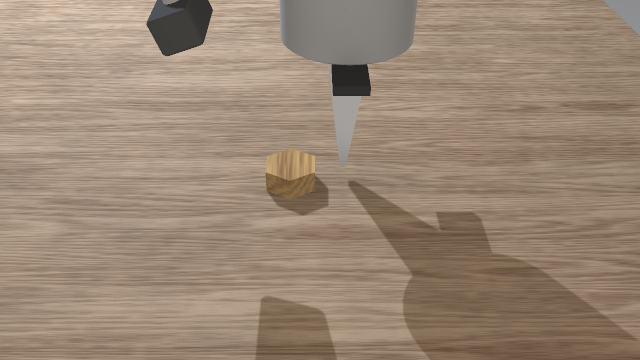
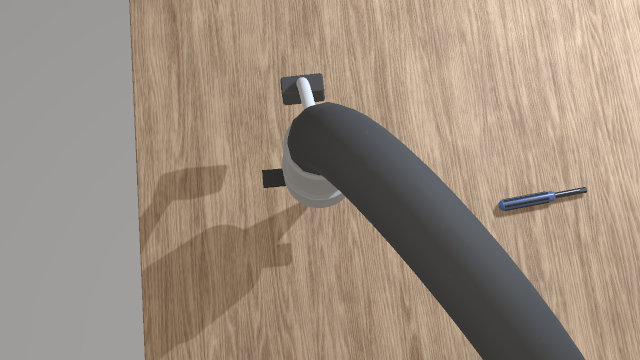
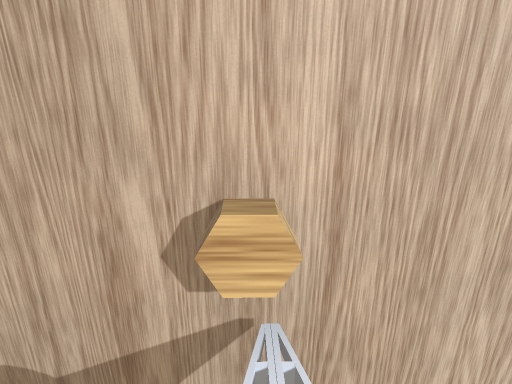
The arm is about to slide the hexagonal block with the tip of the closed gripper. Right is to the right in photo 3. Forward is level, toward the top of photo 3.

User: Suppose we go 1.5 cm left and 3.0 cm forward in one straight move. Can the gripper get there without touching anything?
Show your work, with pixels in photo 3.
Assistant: Path of the gripper's tip: (270, 327) to (232, 266)
Height above the table: 1.0 cm to 1.0 cm
After 2.0 cm, a finger hits the hexagonal block at (247, 296).
Answer: No
